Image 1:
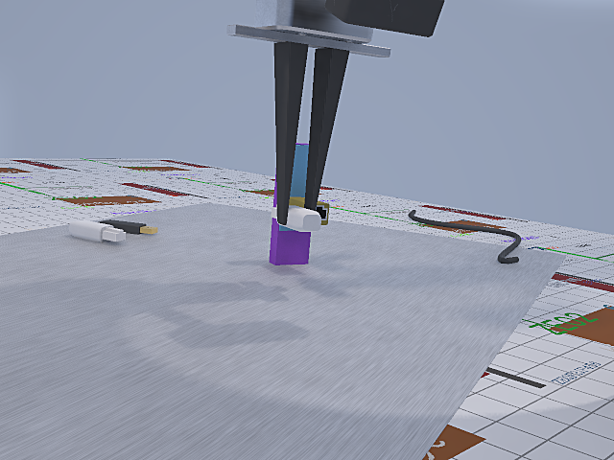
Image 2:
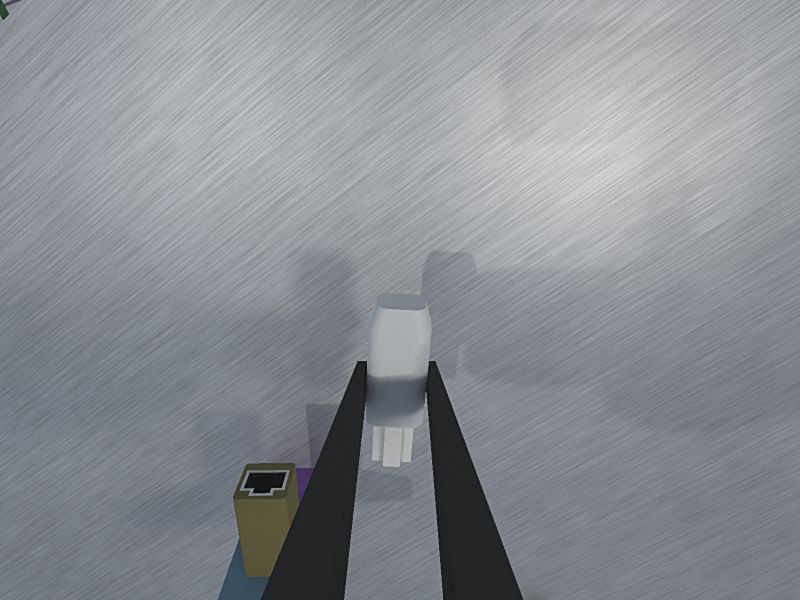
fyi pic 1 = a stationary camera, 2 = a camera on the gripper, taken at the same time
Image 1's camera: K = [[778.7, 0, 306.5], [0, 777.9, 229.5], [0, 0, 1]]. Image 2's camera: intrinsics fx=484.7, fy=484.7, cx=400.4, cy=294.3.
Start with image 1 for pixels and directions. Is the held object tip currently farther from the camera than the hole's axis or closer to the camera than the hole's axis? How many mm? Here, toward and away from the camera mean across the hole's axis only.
closer, 40 mm
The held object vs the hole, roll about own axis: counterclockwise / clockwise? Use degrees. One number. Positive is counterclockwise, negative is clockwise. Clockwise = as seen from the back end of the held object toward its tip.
-1.0
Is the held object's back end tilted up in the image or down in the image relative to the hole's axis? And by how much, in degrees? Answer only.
up, 0.8 degrees
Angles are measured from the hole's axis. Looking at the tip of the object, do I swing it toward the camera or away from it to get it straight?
Toward
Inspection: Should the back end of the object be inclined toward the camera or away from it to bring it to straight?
The back end should be inclined 3.8° away from the camera.
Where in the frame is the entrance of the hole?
(319, 214)
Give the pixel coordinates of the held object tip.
(278, 212)
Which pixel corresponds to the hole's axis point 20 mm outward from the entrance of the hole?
(333, 218)
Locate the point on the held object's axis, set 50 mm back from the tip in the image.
(311, 222)
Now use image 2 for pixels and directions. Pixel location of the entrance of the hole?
(265, 480)
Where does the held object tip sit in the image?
(391, 454)
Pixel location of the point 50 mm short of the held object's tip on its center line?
(401, 306)
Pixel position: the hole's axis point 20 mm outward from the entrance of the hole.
(258, 428)
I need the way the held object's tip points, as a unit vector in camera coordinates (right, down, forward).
[-0.06, 0.92, 0.39]
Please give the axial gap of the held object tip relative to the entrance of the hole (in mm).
12 mm
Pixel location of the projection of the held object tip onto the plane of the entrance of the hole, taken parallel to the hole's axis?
(391, 486)
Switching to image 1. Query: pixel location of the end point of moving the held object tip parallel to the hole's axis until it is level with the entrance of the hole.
(270, 209)
